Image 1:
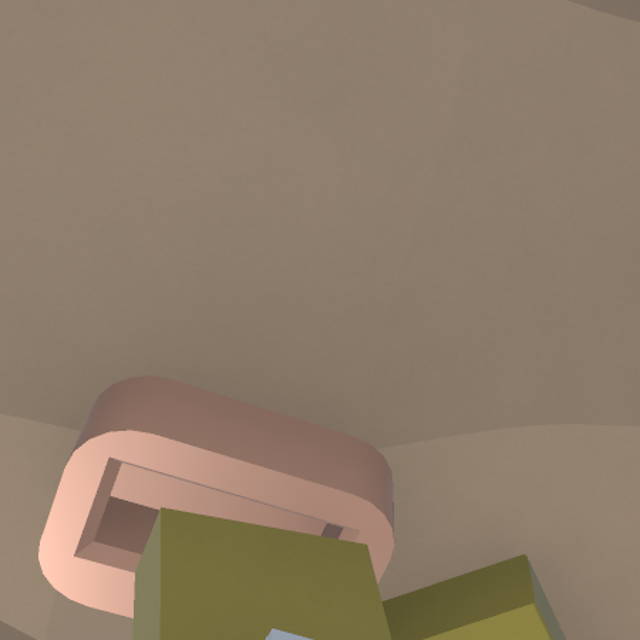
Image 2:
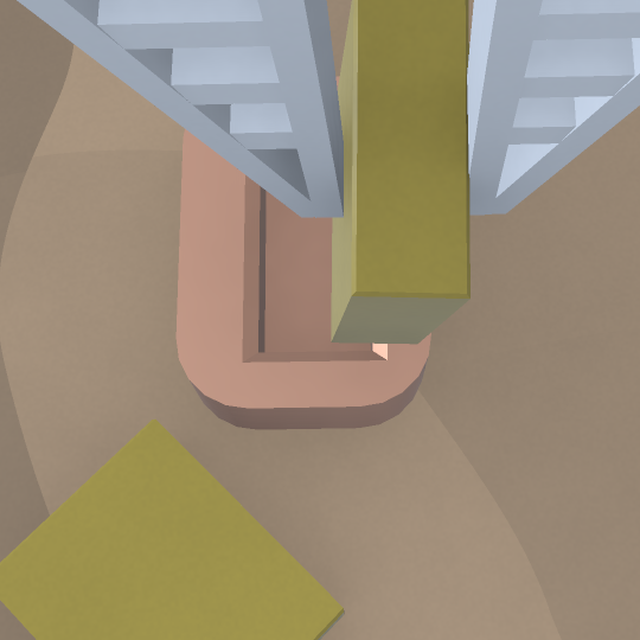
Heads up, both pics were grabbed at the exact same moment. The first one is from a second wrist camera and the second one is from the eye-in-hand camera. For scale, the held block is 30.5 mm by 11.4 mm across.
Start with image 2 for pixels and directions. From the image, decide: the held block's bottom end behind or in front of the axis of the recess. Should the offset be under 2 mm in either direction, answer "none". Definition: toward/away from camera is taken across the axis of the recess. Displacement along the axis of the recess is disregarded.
in front
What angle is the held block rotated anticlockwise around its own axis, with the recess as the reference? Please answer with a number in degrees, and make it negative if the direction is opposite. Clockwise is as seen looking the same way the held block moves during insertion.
-1
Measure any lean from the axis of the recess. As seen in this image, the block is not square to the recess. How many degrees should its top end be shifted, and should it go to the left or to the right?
4 degrees, to the left
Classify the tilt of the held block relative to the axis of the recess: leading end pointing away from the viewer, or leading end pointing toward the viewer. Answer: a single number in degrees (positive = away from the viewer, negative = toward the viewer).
10
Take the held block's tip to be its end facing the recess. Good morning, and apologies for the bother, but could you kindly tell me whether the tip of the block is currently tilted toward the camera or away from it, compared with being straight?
Away
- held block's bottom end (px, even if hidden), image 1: [254, 555]
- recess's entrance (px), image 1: [217, 543]
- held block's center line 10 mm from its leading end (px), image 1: [259, 607]
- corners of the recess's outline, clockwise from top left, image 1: [118, 471], [343, 536], [307, 610], [90, 550]
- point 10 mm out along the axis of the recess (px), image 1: [207, 592]
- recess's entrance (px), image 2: [314, 230]
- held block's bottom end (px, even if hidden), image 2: [374, 230]
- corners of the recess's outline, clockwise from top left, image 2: [259, 120], [367, 120], [372, 346], [257, 348]
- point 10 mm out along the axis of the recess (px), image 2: [311, 200]
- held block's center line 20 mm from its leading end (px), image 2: [391, 189]
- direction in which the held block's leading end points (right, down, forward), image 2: [-0.10, 0.11, 0.99]
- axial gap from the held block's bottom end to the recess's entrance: 9.5 mm
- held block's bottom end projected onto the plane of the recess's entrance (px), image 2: [373, 256]
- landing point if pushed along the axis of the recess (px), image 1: [261, 510]
